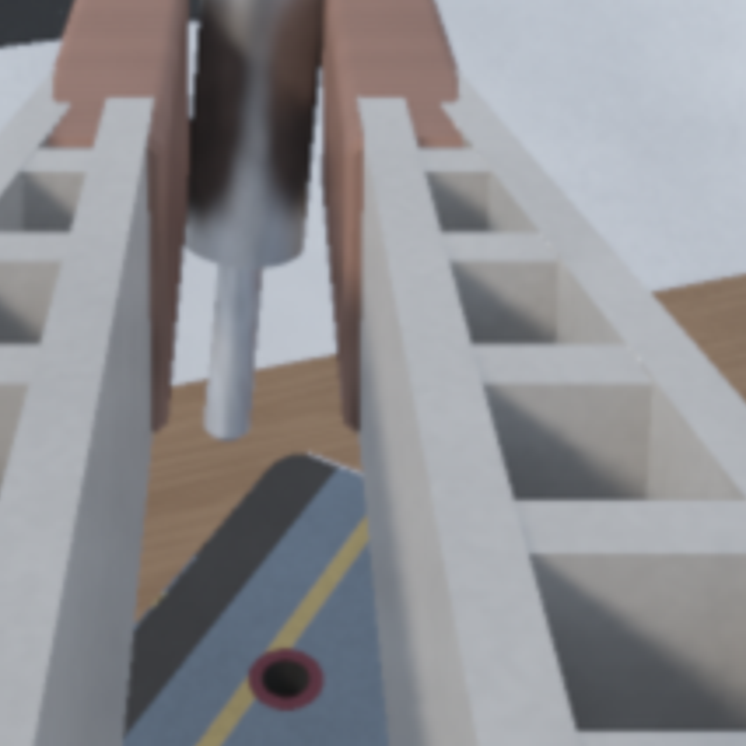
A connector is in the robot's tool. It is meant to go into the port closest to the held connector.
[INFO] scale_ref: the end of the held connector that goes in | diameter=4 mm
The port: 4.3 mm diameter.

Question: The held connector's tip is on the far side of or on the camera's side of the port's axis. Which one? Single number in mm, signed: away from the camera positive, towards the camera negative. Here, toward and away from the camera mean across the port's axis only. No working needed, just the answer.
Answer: 6.9
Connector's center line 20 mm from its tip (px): (244, 218)
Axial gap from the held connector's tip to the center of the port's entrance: 20.5 mm

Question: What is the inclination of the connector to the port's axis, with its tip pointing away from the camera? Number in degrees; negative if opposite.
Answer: -7.4

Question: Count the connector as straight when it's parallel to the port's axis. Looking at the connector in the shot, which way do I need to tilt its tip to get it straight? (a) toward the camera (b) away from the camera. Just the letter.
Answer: b
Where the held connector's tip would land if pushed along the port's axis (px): (228, 618)
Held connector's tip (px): (226, 431)
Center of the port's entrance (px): (285, 679)
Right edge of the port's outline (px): (310, 678)

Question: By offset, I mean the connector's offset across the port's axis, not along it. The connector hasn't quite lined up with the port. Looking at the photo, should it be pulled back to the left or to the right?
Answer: It should be pulled back to the right.

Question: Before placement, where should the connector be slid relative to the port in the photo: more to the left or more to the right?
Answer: It should be slid more to the right.
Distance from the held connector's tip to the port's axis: 8.6 mm
